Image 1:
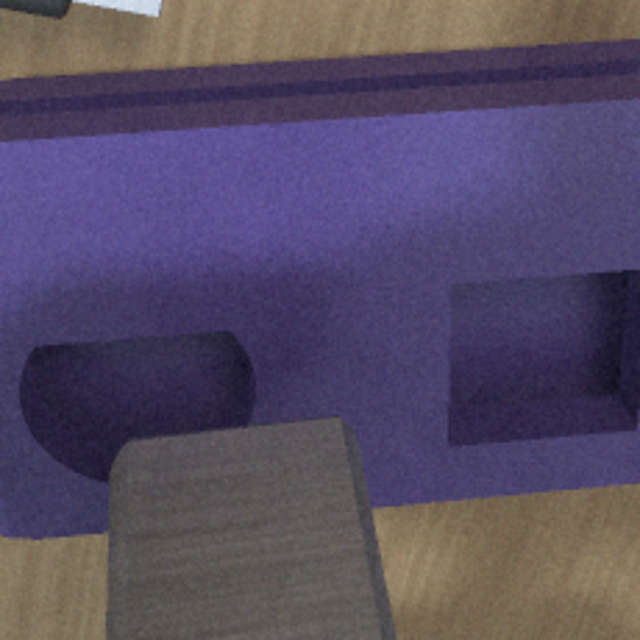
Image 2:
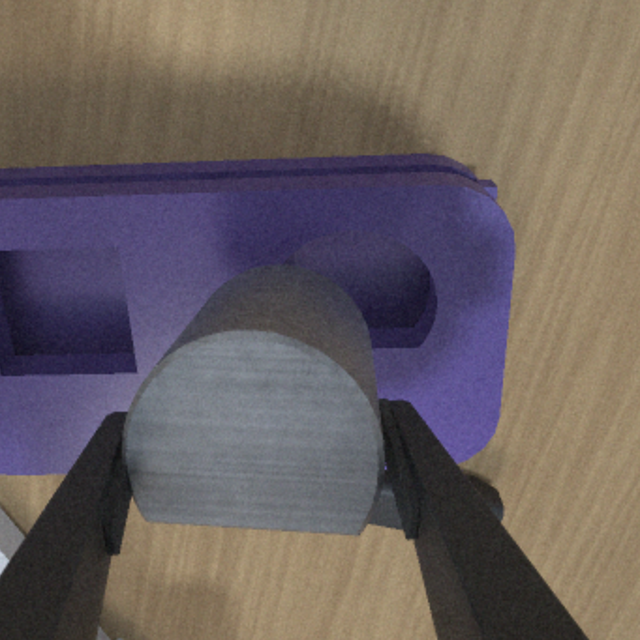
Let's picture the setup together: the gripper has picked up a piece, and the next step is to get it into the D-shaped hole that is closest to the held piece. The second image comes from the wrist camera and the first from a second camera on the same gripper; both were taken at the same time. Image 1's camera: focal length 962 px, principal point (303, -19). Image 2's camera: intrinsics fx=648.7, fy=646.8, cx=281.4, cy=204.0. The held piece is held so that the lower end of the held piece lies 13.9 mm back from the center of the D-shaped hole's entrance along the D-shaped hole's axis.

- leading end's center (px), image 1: (235, 463)
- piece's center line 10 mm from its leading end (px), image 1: (243, 545)
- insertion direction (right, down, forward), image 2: [0.03, -0.37, 0.93]
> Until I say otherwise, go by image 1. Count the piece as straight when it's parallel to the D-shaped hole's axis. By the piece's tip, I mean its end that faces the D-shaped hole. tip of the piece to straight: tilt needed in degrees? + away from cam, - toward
+15°
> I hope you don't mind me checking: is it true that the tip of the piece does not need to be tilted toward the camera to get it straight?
Yes
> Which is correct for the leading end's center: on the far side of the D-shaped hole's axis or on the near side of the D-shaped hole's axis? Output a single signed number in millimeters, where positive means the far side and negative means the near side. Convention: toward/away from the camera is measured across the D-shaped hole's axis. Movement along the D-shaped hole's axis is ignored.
-1.8
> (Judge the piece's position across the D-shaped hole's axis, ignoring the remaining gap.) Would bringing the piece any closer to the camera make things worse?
Yes
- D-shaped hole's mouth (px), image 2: (352, 307)
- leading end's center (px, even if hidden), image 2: (281, 351)
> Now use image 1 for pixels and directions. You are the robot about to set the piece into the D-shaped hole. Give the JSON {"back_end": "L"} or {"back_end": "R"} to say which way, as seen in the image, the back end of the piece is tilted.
{"back_end": "R"}
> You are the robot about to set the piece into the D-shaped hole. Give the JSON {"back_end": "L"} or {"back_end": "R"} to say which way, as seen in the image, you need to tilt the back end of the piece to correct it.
{"back_end": "L"}
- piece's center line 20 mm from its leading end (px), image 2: (268, 398)
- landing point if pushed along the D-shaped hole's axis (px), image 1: (234, 384)
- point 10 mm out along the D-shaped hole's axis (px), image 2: (356, 335)
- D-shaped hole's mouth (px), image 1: (139, 394)
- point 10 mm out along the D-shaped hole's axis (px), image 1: (132, 450)
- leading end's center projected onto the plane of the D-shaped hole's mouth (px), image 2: (283, 310)
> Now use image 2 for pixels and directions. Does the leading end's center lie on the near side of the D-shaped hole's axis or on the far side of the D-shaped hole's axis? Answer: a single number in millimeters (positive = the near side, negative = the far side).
-0.1
